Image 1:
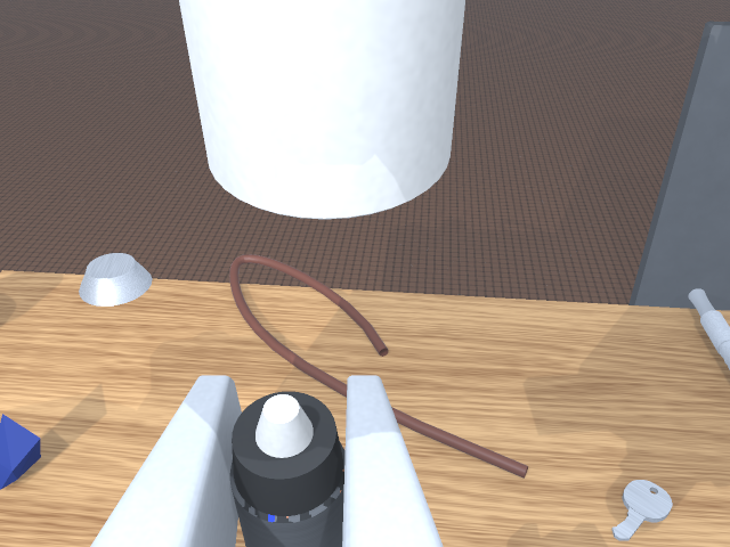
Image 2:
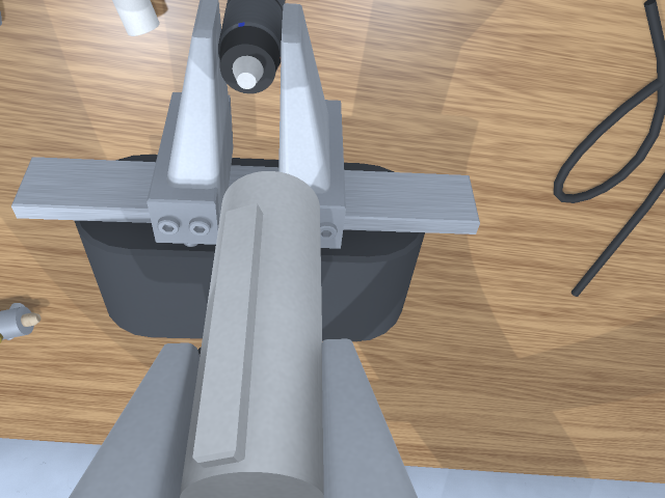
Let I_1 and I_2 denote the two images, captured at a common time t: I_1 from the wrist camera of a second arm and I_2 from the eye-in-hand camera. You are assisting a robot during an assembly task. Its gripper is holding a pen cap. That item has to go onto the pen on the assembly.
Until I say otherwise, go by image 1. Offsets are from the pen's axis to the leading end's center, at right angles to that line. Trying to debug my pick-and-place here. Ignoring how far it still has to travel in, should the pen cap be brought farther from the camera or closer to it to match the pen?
Farther

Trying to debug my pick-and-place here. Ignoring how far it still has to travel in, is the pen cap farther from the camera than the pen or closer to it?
Closer

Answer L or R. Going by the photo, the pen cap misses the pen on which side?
R
